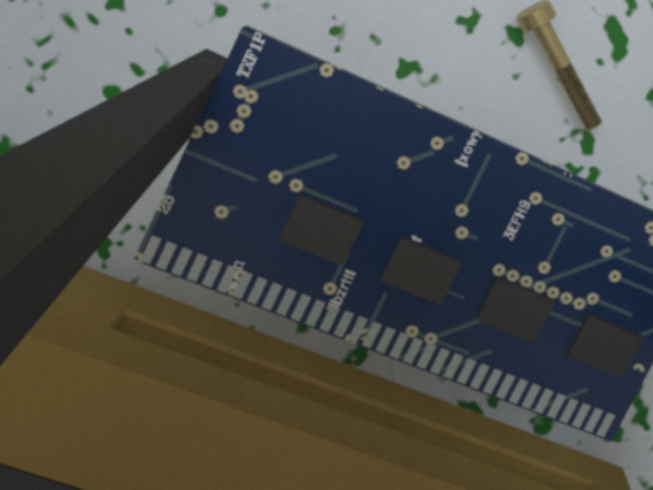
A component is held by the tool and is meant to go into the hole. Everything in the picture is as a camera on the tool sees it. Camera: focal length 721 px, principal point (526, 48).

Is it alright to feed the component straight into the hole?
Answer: No. Move the component 1.7 mm to the right and 2.9 mm away from the viewer. Then push it straight in.
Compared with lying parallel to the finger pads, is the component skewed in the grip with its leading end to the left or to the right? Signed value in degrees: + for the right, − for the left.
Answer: 0.7
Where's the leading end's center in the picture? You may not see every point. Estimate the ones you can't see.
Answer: (387, 354)
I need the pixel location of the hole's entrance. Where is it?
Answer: (373, 411)
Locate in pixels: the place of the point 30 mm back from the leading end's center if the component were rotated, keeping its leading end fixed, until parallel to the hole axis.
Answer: (485, 158)
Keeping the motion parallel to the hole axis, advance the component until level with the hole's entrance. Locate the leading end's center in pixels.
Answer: (356, 417)
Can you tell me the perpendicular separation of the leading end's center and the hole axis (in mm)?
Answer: 3.4 mm
